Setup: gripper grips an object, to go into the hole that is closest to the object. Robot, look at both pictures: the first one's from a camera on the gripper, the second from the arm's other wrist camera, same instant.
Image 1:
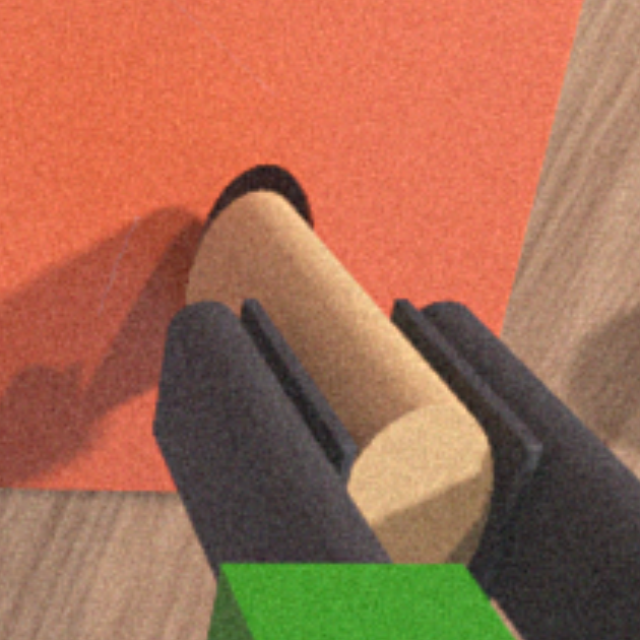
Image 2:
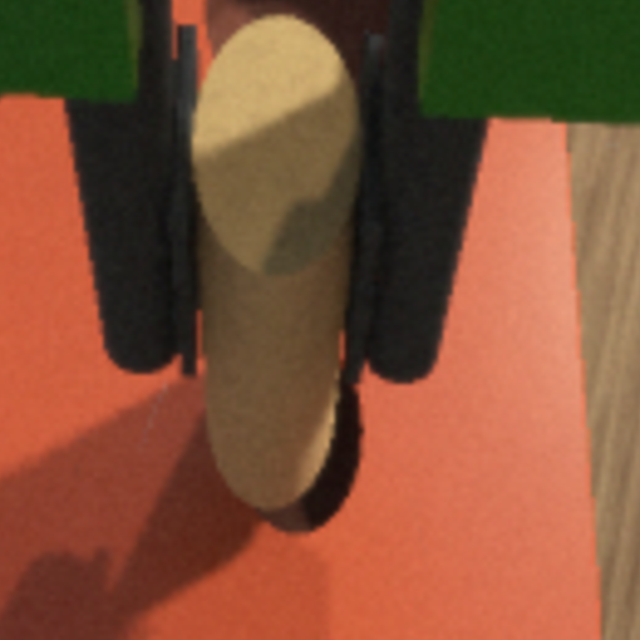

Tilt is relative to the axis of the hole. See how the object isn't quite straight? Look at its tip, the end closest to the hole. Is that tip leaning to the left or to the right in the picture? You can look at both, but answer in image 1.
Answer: Left
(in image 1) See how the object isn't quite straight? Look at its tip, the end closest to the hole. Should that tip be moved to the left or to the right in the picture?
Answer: Right
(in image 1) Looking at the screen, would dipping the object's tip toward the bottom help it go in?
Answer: Yes
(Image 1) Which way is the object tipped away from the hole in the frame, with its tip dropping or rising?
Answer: rising
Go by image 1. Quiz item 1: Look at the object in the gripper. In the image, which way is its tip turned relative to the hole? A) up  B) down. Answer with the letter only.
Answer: A
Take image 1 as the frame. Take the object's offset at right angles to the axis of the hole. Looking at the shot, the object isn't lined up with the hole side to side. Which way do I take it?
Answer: Right
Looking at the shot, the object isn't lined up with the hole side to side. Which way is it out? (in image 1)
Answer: Left
